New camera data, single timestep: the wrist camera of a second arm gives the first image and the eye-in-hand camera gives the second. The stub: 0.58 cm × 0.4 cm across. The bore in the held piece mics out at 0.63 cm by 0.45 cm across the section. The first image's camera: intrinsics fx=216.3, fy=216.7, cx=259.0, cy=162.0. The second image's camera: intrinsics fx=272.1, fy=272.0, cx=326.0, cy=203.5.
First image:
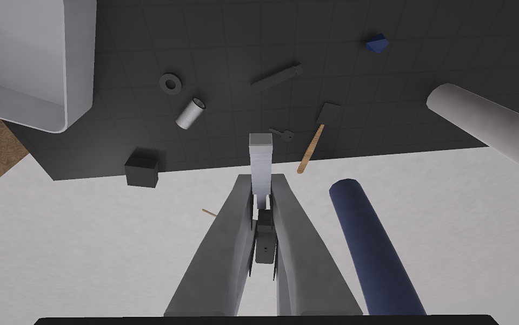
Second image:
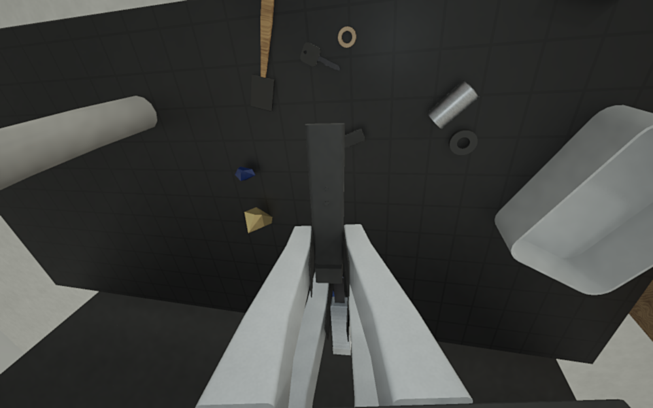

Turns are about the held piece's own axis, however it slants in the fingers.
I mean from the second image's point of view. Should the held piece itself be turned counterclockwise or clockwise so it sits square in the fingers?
Counterclockwise

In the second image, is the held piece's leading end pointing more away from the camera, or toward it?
Away

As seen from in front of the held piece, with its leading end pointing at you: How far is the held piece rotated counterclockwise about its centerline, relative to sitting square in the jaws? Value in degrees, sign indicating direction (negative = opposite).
5

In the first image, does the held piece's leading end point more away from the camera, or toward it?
Toward
